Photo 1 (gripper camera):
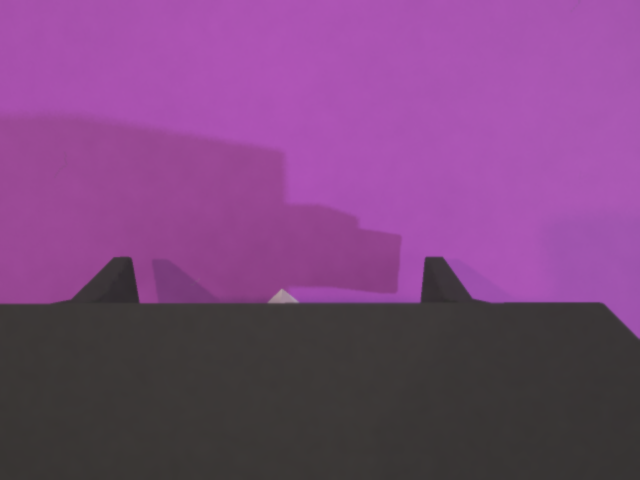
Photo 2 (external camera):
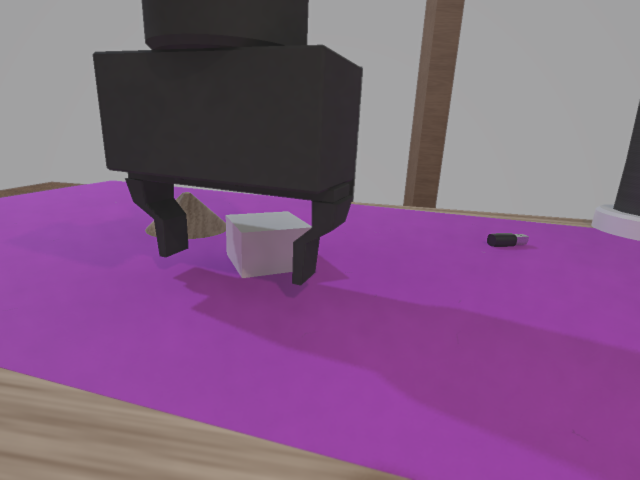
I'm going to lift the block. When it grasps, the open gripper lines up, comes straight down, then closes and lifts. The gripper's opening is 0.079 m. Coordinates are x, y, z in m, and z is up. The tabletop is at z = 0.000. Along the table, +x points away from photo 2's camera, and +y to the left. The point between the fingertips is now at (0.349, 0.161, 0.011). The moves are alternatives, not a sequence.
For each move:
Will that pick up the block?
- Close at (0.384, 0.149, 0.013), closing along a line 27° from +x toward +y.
Yes.
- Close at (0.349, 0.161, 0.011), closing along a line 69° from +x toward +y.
No.
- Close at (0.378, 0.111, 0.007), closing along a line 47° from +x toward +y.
No.
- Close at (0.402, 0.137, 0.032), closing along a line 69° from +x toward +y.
No.
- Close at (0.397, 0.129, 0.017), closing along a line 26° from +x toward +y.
Yes.
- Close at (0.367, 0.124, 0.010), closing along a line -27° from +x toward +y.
No.
